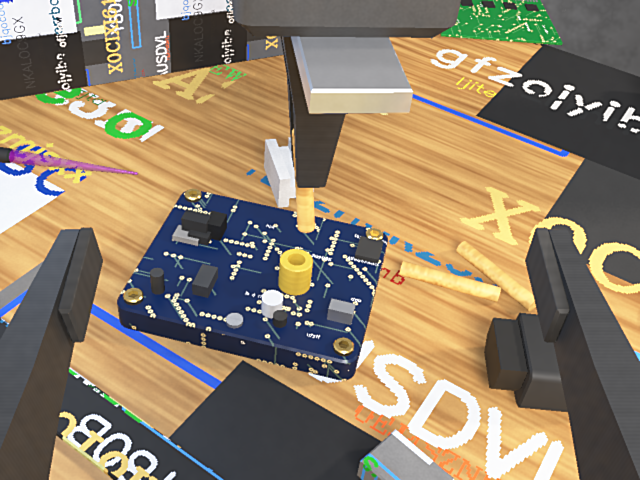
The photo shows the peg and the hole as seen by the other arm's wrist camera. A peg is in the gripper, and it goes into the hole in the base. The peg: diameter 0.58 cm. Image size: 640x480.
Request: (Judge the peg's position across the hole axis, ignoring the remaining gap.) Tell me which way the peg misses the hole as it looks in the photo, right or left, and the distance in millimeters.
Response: Right, 2.2 millimeters

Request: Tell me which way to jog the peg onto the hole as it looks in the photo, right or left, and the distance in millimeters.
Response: Left, 2.2 millimeters

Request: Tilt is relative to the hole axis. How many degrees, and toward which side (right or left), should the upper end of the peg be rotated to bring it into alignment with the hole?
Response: 6° to the right

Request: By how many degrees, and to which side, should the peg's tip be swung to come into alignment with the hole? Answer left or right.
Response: 6 degrees, left
